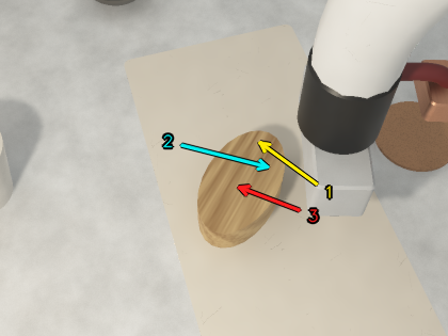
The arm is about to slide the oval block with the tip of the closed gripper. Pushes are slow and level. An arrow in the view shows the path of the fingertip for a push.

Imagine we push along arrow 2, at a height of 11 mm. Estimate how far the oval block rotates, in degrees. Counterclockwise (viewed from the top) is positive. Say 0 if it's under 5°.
-48
